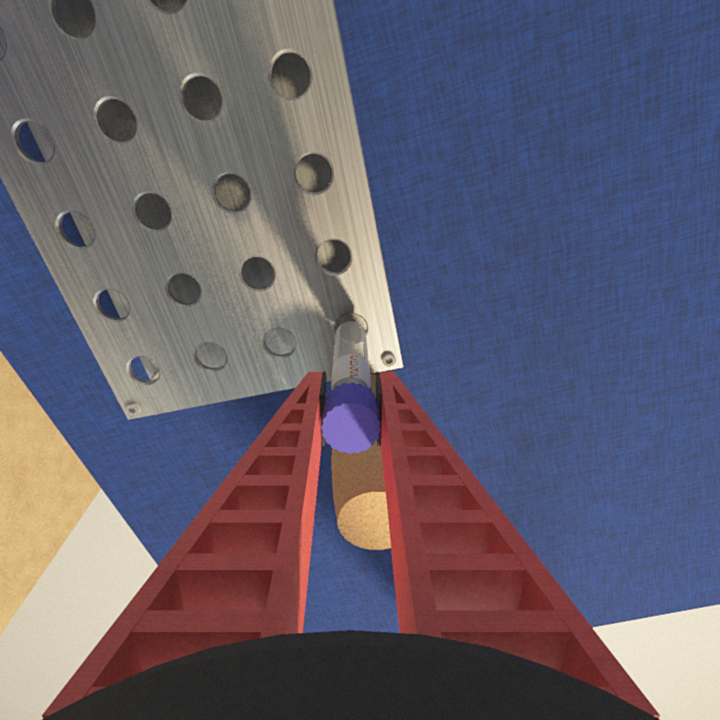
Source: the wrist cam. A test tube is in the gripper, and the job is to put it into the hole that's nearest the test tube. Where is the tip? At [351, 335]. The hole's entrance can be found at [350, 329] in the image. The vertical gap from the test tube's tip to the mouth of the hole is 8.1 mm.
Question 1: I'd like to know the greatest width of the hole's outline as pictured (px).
32
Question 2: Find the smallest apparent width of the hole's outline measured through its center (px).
29
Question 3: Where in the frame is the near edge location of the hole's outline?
[350, 314]
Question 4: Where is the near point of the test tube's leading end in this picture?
[351, 321]
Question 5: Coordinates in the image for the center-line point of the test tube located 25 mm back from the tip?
[351, 360]
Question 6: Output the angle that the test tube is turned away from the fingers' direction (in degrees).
0
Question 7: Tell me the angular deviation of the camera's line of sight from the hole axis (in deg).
23
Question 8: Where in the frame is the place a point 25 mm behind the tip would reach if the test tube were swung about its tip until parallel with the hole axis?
[350, 364]
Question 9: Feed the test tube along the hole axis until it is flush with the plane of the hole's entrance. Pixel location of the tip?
[351, 326]
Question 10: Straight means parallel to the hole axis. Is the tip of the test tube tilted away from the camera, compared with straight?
Yes
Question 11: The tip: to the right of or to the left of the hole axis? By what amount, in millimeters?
0.1 mm right
